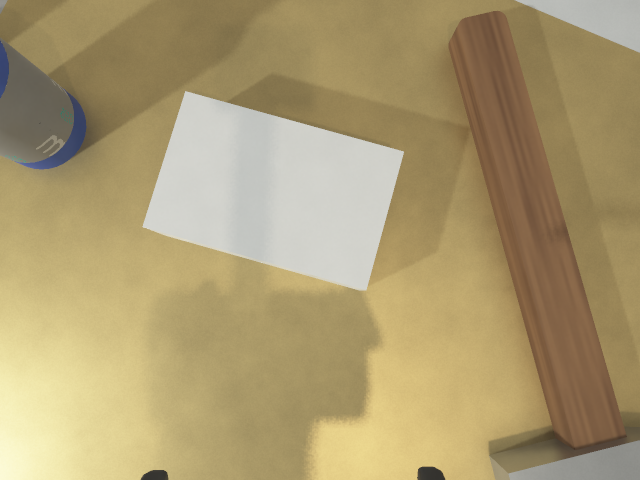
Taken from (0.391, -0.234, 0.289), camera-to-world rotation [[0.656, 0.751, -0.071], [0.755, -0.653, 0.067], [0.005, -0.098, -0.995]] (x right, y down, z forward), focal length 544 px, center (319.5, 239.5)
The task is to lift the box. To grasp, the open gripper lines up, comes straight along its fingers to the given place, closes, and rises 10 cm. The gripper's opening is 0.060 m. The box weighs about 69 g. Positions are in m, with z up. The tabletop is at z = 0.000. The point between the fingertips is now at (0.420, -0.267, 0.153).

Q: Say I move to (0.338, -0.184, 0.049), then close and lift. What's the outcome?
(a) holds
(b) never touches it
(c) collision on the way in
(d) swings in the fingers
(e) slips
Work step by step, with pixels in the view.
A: Open fingertips: (258, 132) and (390, 131)
Their height above the table: 0.049 m
Way in: clear.
Between the pads: nothing. They close 0.011 m short of it.
Answer: b
